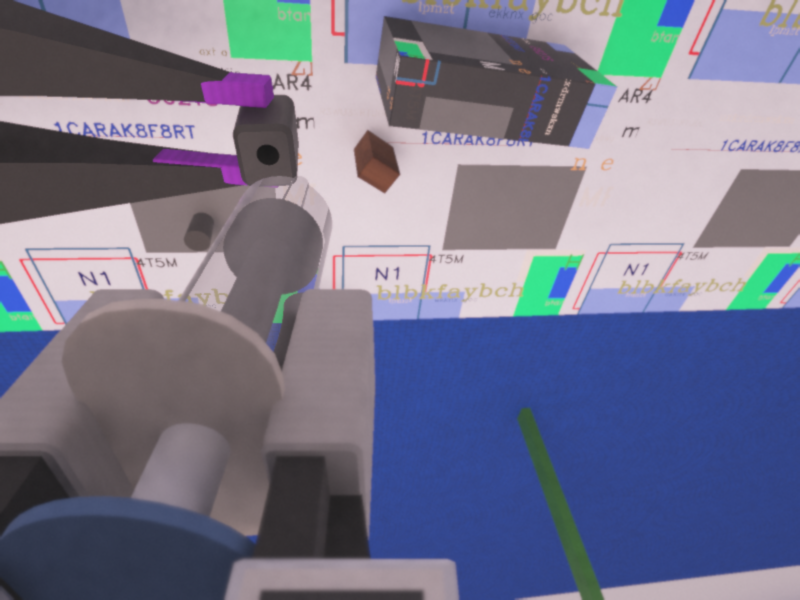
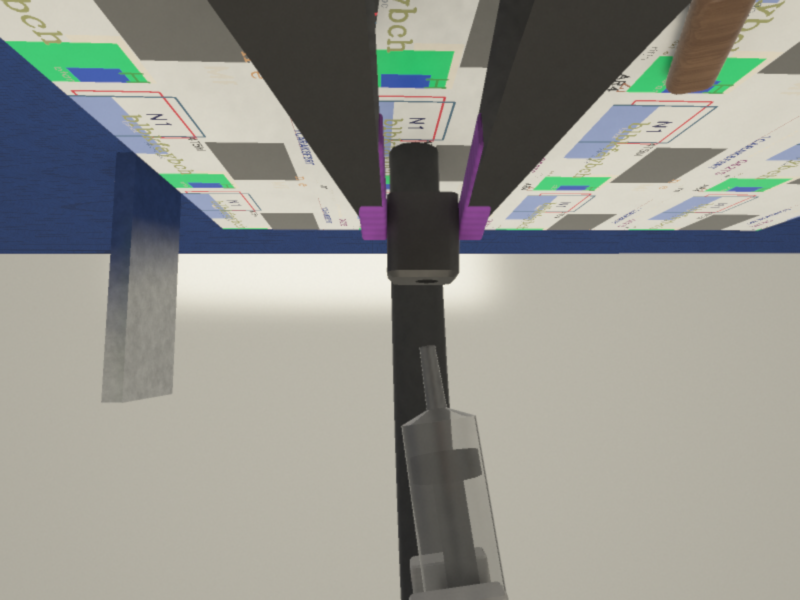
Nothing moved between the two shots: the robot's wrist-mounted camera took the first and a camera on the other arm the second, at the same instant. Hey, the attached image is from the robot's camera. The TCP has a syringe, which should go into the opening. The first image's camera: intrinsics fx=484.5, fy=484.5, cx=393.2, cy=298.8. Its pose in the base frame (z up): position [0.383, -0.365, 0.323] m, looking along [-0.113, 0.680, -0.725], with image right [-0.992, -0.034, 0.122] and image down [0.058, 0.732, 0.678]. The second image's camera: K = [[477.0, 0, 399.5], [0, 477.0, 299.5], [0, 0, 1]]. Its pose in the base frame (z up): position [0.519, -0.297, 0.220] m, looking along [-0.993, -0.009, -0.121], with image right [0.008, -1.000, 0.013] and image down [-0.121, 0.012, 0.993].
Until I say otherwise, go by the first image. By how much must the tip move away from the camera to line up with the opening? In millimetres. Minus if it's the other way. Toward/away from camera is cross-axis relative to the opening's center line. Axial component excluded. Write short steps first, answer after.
The first image: tip at [300, 184], opening at [267, 155]
The second image: tip at [427, 346], opening at [426, 281]
Let g be the gap along the axis, d the offset away from the first image's camera, and s the offset to the right in the first image
s ≈ 8.4 mm
In the first image it looks 5.1 mm out along the axis: 0.46 g + 0.88 d - 0.06 s = 5.1
In the second image it looks 17.6 mm out along the axis: 0.99 g - 0.04 d + 0.15 s = 17.6
Solving: g = 16.4 mm, d = -2.2 mm
So: +2.2

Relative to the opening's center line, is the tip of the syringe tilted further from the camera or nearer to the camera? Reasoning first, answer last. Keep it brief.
Tip at [300, 184]
50 mm back along its center line: [250, 309]
If it were straight, that would be at [295, 340]
The difference has a component of 23.6 px nearer to the camera
At about 4.28 px/mm, that's 23.6 / 4.28 = 5.5 mm
Its rear end leans asin(5.5 / 50) = 6° that way, so its tip points further from the camera
So: Further

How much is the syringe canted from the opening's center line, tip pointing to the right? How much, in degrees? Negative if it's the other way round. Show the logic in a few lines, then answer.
Tip at [300, 184]
50 mm back along its center line: [250, 309]
If it were straight, that would be at [295, 340]
The difference has a component of 47.5 px to the left
At about 6.4 px/mm, that's 47.5 / 6.4 = 7.4 mm
Its rear end leans asin(7.4 / 50) = 9° that way, so its tip points to the right
So: +9

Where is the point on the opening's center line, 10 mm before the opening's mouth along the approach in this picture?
[265, 174]

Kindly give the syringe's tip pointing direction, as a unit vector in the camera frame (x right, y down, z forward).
[0.00, -0.58, 0.81]

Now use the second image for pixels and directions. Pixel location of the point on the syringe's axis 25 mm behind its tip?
[442, 443]

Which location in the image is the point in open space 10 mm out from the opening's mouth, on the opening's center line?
[427, 320]

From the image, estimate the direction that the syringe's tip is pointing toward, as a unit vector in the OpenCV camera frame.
[-0.14, -0.96, 0.24]

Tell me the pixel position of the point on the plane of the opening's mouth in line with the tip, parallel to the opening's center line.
[426, 286]

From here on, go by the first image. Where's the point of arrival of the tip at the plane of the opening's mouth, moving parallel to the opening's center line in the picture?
[301, 152]

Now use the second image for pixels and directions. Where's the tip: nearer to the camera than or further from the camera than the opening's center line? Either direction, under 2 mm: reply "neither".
Further

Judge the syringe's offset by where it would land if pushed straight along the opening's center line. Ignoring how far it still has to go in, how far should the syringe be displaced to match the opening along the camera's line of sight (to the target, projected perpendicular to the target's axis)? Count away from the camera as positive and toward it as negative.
-8.7 mm

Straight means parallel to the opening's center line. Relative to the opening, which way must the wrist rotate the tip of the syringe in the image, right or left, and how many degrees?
Right, 8 degrees

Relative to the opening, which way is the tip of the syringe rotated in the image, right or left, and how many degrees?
Left, 8 degrees
